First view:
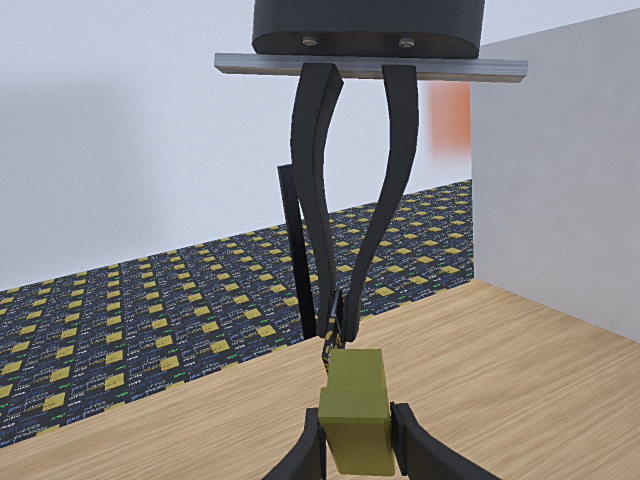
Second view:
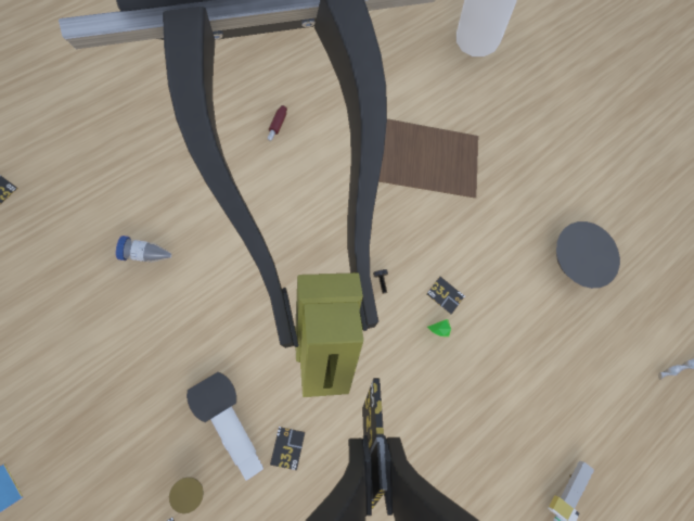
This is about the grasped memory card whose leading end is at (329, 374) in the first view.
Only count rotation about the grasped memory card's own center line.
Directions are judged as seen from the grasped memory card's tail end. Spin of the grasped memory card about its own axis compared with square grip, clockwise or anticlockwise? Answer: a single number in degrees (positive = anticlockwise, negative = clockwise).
-8
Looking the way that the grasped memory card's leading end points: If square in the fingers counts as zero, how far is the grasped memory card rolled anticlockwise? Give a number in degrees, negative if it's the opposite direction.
-8
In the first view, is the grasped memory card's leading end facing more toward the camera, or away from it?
toward
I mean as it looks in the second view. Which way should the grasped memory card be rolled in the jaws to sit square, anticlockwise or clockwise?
anticlockwise
